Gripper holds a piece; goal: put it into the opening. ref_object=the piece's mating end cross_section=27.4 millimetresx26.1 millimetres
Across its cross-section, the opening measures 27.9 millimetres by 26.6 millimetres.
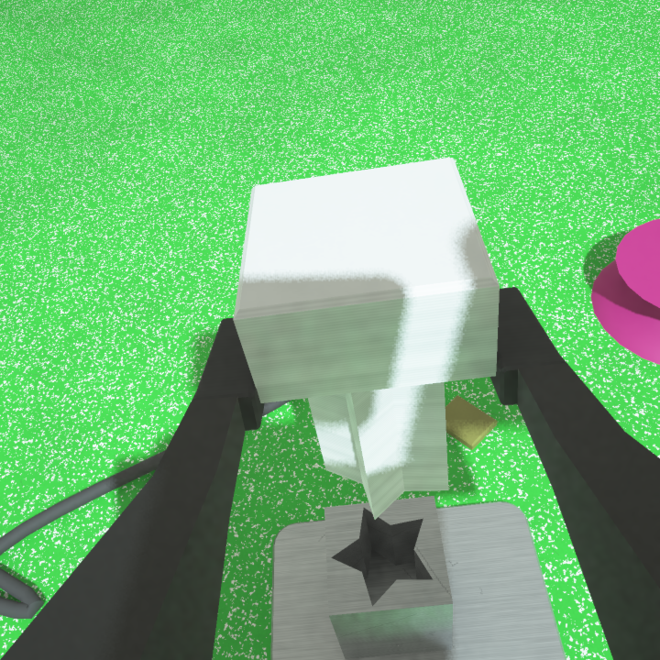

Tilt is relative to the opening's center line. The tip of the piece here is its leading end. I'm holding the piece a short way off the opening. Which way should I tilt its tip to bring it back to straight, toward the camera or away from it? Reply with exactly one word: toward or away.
away
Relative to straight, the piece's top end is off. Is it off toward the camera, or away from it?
away
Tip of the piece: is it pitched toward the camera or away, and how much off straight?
Toward, 5°
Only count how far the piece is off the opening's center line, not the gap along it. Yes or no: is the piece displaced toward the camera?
No
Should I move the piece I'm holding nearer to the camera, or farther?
I should move it nearer.
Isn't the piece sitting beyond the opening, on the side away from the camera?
Yes
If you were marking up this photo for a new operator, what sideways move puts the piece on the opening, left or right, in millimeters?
Left, 4 mm
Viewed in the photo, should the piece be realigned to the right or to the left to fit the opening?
Left
